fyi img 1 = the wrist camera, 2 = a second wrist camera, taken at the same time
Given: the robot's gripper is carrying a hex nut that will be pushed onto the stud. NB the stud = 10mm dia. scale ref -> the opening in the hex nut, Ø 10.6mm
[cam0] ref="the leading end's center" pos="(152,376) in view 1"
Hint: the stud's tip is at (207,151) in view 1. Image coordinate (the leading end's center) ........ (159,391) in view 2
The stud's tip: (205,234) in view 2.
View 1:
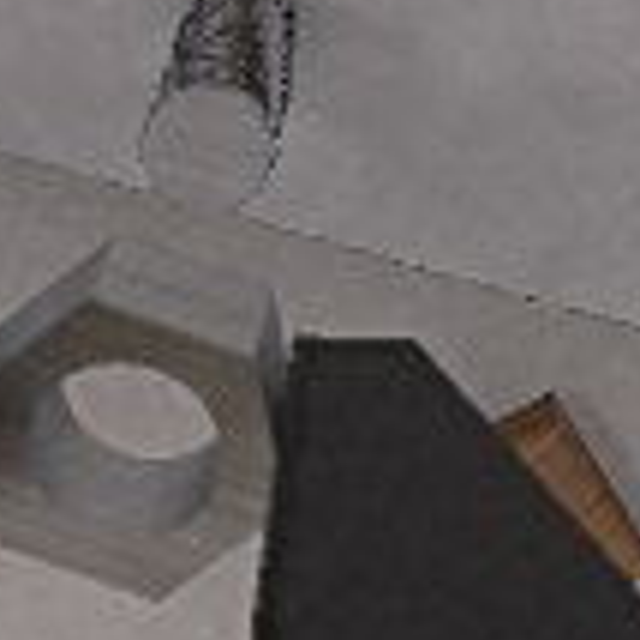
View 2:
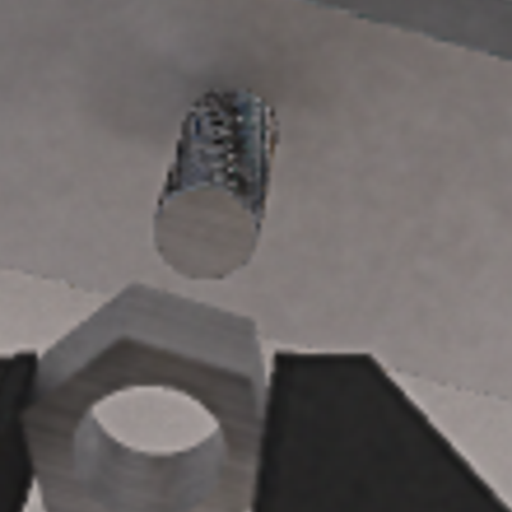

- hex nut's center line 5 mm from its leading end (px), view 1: (136,420)
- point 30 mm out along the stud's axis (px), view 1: (150,350)
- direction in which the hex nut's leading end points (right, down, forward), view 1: [0.03, -0.26, 0.96]
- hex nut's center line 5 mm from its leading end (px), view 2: (153,427)
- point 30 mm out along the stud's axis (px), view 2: (162,406)
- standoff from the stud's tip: 30 mm
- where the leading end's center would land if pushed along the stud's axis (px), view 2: (203,219)
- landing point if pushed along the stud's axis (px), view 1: (209,170)
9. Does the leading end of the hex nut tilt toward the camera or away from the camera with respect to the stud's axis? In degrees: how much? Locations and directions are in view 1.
toward, 1 degree
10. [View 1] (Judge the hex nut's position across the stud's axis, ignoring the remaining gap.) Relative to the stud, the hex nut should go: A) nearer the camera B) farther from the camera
A
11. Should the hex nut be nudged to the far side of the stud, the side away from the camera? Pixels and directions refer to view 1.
No
